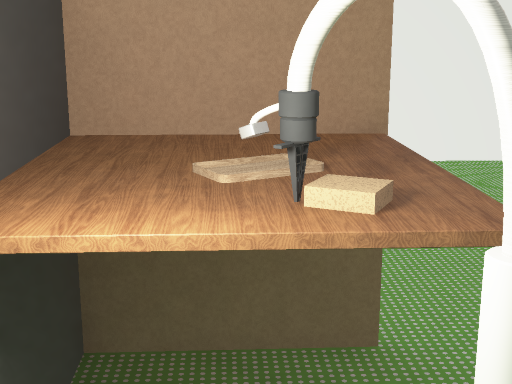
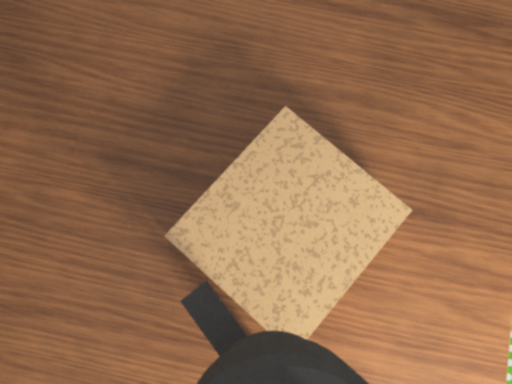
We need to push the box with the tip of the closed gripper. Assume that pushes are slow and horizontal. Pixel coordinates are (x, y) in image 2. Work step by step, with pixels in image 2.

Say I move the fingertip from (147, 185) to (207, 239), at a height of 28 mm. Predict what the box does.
Center of mass: (287, 226)
Looking along the push, its line passes 49 mm right of the center of mass.
Pushing on the right turns it counterclockwise.
Answer: It slides, and turns counterclockwise by about 15° (seen from above).
